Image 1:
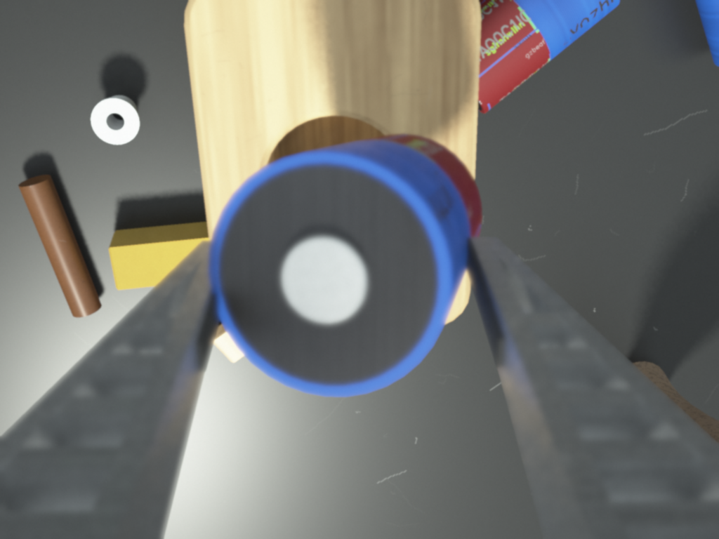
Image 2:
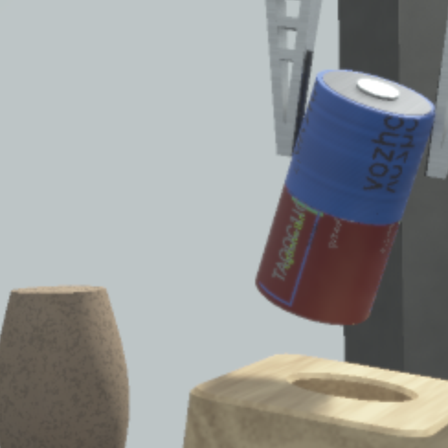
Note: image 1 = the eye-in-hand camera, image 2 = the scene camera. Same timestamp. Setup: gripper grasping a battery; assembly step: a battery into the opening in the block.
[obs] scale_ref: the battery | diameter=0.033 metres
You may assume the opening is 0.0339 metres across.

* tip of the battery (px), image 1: (402, 214)
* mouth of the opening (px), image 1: (335, 188)
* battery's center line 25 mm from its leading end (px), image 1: (378, 233)
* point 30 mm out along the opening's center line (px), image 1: (333, 236)
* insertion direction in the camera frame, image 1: [-0.02, -0.42, 0.91]
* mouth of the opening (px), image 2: (352, 386)
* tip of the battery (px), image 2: (312, 297)
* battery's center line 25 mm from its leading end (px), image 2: (337, 215)
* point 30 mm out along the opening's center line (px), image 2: (366, 279)
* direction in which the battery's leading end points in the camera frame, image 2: [-0.27, 0.89, 0.36]
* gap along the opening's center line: 22.8 mm
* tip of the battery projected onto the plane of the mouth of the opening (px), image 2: (301, 378)
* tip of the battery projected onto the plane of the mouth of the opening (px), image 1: (395, 180)
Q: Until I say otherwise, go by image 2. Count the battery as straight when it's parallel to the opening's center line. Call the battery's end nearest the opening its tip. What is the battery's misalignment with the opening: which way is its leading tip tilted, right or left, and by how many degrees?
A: Left, 9.5 degrees
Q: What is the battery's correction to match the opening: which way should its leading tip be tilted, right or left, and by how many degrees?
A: Right, 9.5 degrees
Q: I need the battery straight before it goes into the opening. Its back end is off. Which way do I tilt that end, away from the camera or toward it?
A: Away from the camera.
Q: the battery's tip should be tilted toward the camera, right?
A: yes
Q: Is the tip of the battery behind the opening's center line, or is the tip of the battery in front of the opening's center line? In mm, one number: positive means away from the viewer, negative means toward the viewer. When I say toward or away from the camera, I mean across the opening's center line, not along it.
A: +2.1
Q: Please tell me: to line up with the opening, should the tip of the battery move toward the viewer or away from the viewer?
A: toward
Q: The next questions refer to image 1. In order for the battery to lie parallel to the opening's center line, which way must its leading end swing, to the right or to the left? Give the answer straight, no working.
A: left
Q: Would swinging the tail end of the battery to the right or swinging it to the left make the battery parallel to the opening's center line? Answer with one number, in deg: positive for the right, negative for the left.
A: +12.5
